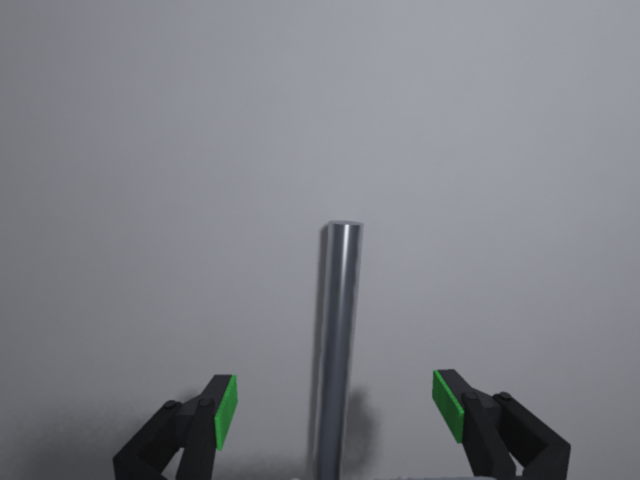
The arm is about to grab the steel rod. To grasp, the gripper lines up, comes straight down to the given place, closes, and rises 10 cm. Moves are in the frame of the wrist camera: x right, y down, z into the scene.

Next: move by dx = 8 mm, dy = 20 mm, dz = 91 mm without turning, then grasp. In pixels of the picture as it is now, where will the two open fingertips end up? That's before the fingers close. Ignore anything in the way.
(276, 361) and (403, 358)

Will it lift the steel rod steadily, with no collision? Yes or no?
Yes

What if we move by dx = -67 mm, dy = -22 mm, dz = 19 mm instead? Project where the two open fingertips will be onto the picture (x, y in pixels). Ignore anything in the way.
(127, 334) and (303, 330)

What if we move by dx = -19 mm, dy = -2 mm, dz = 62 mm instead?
(231, 344) and (374, 341)

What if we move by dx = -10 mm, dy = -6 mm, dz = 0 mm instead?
(217, 375) and (412, 371)
